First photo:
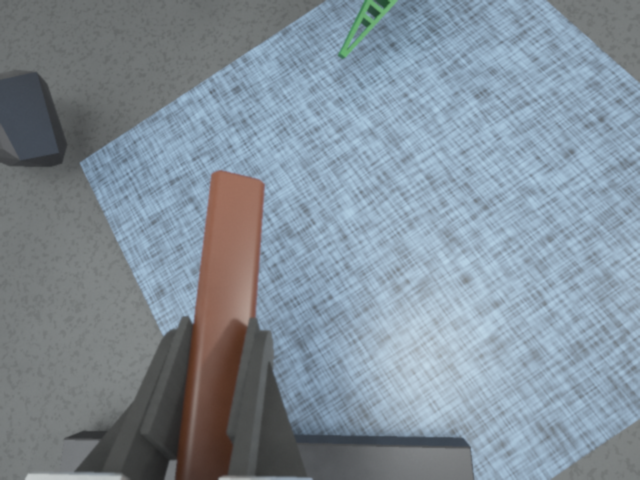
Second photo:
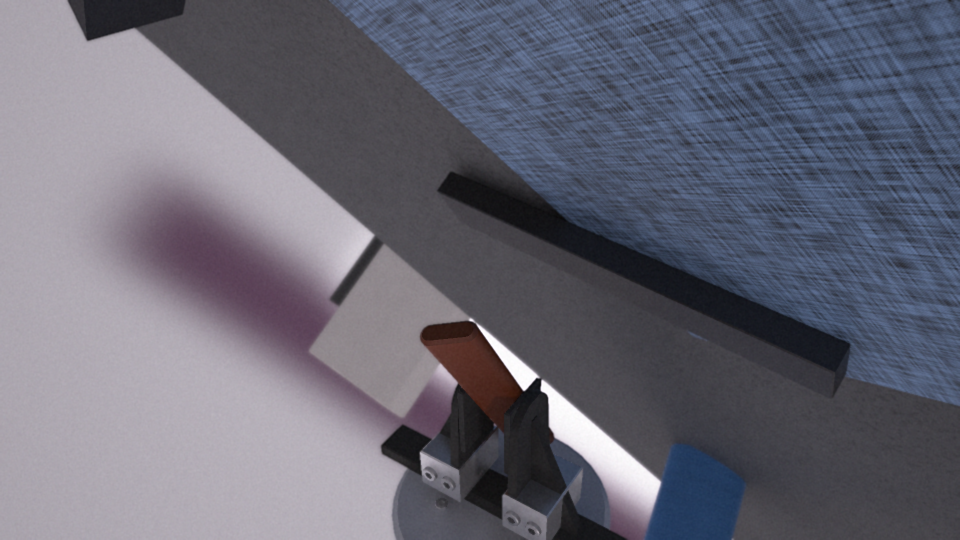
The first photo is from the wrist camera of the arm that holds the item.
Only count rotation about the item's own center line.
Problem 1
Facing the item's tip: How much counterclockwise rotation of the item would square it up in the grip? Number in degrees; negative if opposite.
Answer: -28
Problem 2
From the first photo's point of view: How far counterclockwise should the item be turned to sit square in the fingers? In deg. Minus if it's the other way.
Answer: +28
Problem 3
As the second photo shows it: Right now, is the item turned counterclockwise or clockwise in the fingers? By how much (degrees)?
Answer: Counterclockwise, 28 degrees
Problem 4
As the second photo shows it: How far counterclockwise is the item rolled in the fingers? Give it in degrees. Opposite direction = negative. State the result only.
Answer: +28
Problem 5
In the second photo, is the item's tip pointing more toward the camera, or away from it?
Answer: Toward
